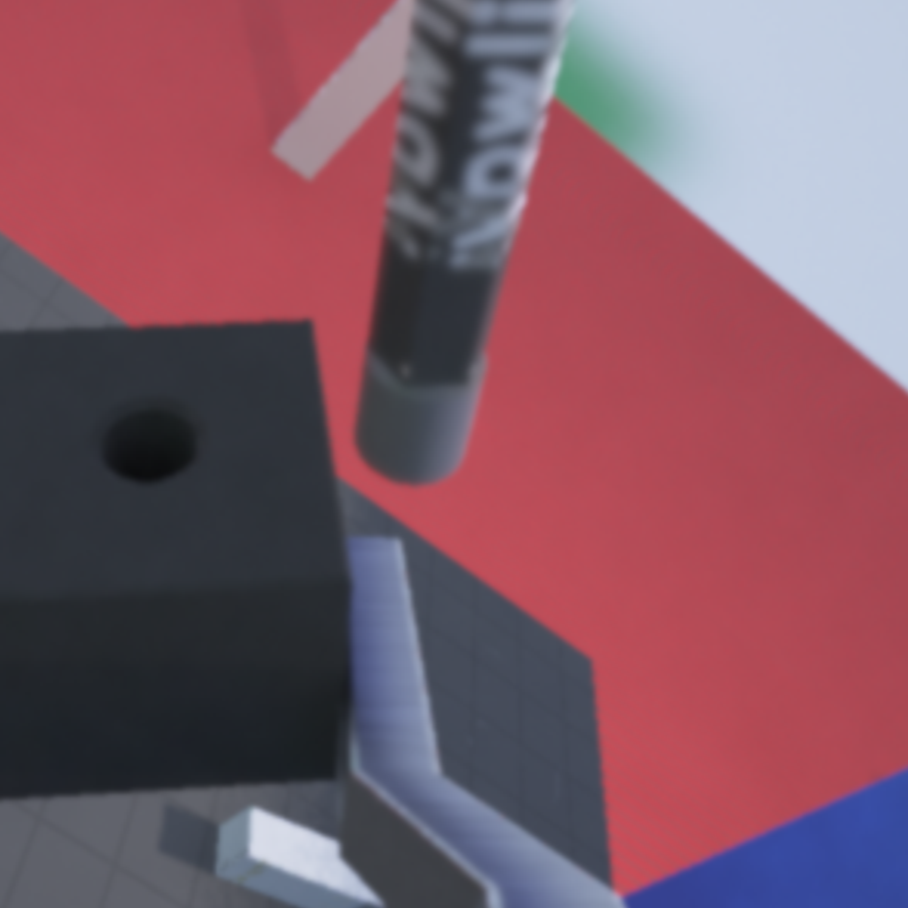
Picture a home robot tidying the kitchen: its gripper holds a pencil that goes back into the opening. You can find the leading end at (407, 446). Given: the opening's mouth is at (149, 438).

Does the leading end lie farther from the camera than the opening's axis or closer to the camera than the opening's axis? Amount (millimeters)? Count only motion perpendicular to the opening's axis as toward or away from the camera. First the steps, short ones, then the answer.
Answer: Leading end at (407, 446), opening at (149, 438)
Gap along the axis ≈ 11.5 mm
Pushed straight in, it lands at (397, 531)
Its miss has a component of 90.1 px closer to the camera
Scale that way ≈ 7.97 px/mm
Offset = 90.1 / 7.97 = 11.3 mm
Answer: 11.3 mm closer

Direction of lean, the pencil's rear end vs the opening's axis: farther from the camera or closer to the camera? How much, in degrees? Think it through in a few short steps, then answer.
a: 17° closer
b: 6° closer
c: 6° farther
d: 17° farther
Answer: Leading end at (407, 446)
30 mm back along its center line: (459, 179)
If it were straight, that would be at (442, 152)
The difference has a component of 25.0 px closer to the camera
At about 8.05 px/mm, that's 25.0 / 8.05 = 3.1 mm
Its rear end leans asin(3.1 / 30) = 6° that way, so its leading end points farther from the camera
Answer: b

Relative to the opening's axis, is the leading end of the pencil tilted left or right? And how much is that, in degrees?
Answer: 1° left

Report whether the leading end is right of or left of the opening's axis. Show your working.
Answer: Leading end at (407, 446), opening at (149, 438)
Gap along the axis ≈ 11.5 mm
Pushed straight in, it lands at (397, 531)
Its miss has a component of 248.3 px right
Scale that way ≈ 10.22 px/mm
Offset = 248.3 / 10.22 = 24.3 mm
Answer: right

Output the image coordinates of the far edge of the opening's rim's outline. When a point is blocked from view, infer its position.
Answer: (153, 402)

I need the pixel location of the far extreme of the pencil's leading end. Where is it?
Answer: (403, 411)

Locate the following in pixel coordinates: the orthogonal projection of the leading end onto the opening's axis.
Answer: (141, 355)
